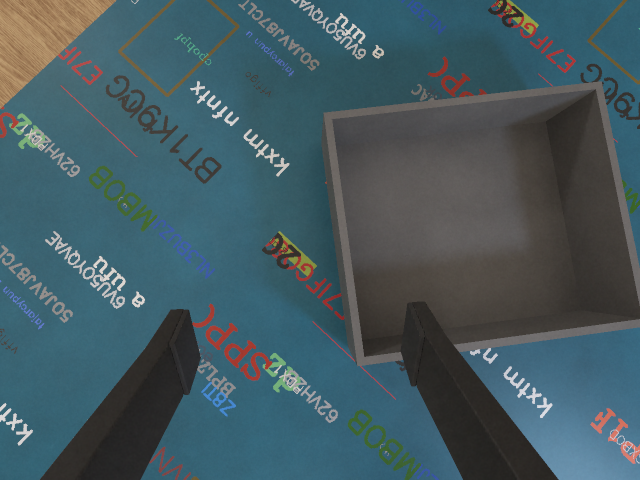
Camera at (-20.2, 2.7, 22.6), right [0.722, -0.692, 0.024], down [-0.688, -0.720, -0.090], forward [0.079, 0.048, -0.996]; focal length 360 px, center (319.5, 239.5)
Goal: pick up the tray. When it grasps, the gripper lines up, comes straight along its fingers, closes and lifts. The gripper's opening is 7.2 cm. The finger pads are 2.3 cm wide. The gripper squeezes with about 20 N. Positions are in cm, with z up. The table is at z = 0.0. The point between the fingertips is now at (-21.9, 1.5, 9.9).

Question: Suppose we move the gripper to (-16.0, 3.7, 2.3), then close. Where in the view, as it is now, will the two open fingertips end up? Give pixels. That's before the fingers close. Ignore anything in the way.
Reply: (290, 210) and (415, 207)

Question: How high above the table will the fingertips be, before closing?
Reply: 2.3 cm

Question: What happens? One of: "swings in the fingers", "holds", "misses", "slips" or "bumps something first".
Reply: holds

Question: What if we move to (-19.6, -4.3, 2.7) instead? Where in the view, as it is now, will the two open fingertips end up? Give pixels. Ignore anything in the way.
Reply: (342, 361) and (474, 356)

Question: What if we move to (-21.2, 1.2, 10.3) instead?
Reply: (214, 330) and (427, 323)

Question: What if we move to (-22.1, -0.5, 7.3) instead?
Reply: (244, 363) and (418, 357)

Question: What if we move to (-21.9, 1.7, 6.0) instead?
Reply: (221, 317) and (379, 312)

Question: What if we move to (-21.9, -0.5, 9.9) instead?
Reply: (234, 377) and (443, 369)

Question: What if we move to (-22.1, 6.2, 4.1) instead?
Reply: (166, 250) and (308, 246)

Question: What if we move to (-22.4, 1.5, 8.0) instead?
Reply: (201, 335) and (382, 329)

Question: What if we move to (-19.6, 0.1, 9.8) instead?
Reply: (271, 317) and (475, 311)
